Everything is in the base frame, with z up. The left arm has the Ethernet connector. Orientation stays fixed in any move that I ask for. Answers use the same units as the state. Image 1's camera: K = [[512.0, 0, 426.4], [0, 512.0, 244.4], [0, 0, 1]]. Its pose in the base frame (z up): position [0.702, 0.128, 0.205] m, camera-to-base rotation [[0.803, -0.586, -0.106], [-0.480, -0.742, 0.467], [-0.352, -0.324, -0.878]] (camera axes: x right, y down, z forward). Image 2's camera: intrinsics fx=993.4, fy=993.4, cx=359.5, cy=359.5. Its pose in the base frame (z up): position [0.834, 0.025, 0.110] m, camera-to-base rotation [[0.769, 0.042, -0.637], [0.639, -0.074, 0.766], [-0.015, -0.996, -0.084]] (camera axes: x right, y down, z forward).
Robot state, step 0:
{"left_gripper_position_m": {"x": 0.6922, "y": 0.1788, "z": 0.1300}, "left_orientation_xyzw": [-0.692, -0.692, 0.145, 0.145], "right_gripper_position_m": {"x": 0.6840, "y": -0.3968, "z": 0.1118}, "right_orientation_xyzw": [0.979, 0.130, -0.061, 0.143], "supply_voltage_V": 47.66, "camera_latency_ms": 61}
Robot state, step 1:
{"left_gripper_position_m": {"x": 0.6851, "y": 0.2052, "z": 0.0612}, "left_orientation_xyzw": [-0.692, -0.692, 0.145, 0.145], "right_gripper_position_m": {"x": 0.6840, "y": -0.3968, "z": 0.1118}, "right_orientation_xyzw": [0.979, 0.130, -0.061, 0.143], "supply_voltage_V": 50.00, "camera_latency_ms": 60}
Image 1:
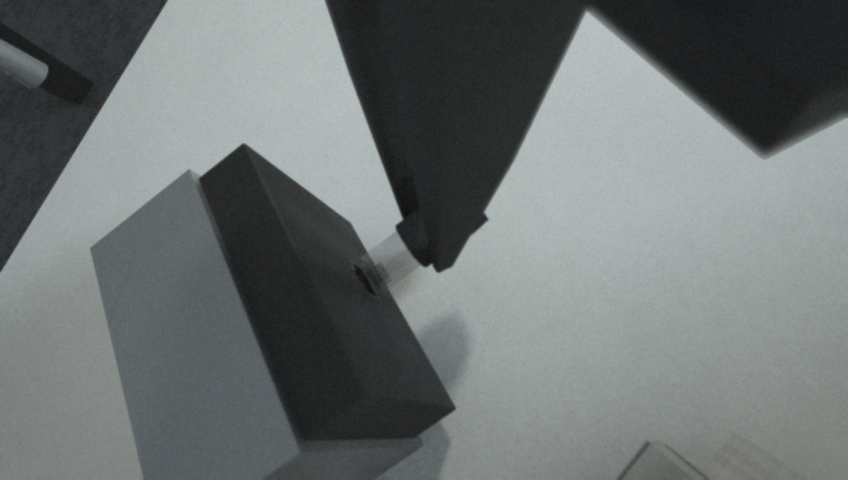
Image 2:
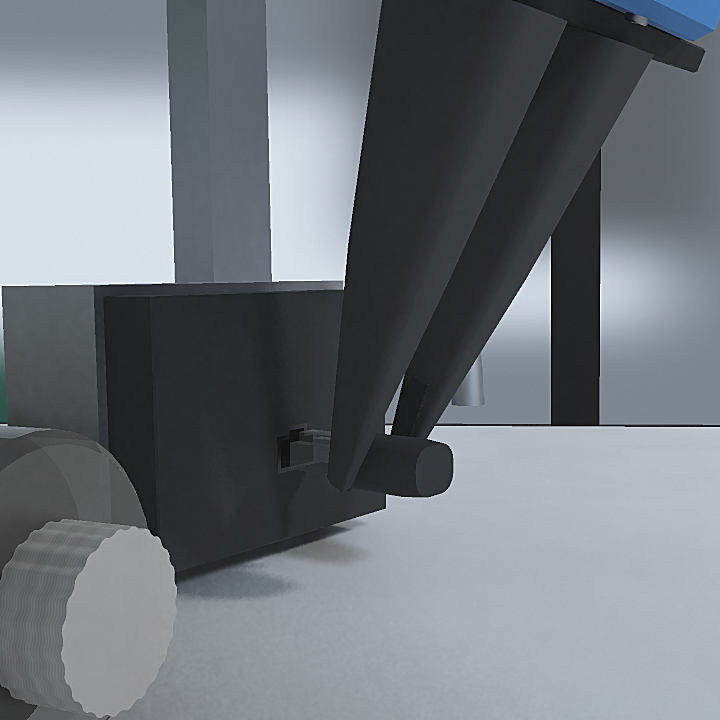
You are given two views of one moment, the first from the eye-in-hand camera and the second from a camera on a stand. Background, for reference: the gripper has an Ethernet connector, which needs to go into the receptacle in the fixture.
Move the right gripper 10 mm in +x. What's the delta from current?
{"x": 0.0100, "y": 0.0000, "z": 0.0000}
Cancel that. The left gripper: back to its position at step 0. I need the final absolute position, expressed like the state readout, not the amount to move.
{"x": 0.6922, "y": 0.1788, "z": 0.1300}
